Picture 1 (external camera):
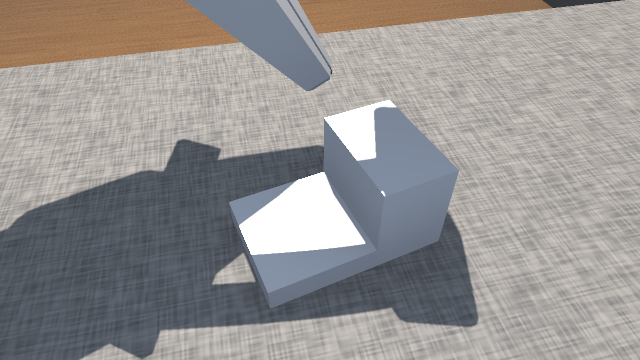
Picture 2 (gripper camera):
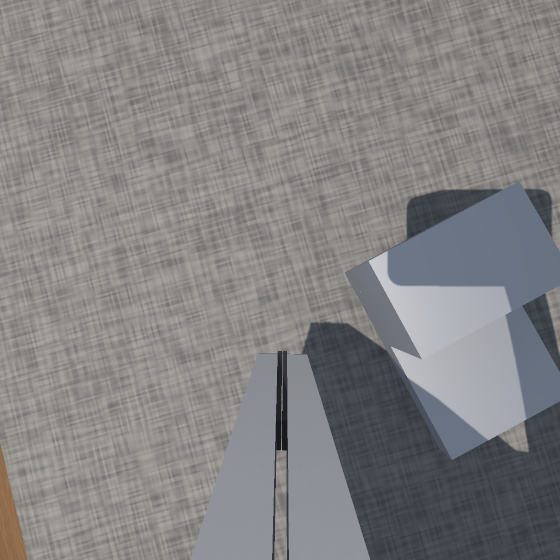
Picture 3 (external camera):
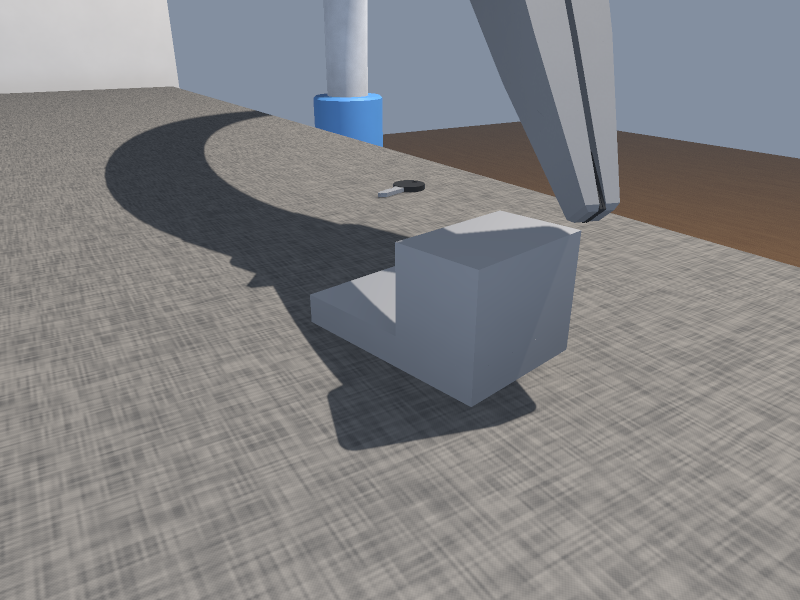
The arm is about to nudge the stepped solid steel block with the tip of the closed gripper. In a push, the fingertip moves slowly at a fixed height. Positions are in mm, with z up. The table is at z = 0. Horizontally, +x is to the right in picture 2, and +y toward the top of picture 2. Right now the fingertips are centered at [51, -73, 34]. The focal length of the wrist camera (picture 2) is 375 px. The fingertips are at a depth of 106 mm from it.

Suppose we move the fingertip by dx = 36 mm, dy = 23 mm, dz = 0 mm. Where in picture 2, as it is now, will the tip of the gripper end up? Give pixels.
[408, 286]

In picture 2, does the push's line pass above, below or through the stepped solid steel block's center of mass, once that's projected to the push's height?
Above it

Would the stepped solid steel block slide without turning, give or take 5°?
No

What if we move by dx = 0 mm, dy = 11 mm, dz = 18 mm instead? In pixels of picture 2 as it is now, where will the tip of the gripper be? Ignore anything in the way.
[282, 331]

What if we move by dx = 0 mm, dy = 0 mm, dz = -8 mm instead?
[282, 361]

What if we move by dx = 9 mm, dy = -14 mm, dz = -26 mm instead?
[308, 393]

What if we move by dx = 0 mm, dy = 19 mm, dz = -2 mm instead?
[282, 299]

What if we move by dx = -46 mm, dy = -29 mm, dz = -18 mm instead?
[143, 446]

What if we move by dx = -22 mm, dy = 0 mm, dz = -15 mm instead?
[213, 358]

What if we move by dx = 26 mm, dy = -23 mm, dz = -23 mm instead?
[359, 421]
